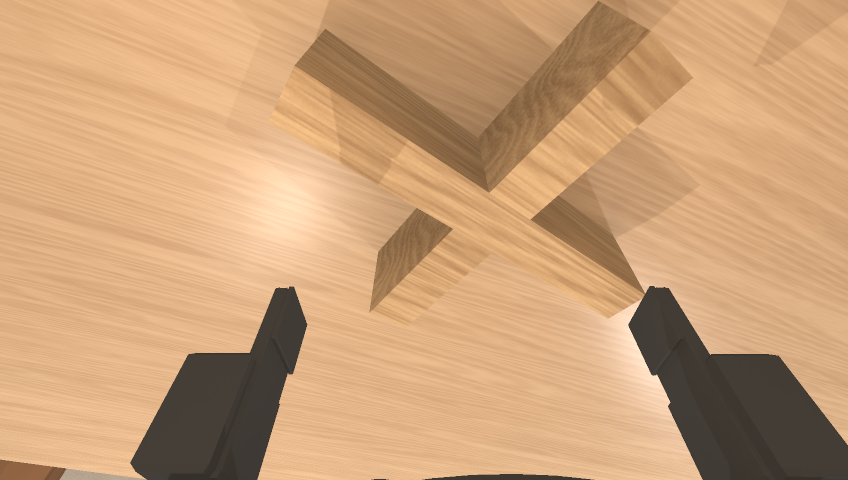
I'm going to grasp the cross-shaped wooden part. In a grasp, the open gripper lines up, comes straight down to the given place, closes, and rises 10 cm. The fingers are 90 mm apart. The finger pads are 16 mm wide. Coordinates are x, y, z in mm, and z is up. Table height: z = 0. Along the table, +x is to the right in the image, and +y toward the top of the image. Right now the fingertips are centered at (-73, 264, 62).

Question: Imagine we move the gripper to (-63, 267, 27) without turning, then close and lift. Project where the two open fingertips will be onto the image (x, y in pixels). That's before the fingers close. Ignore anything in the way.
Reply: (357, 217) and (631, 216)

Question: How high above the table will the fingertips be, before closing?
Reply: 27 mm

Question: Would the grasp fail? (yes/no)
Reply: no
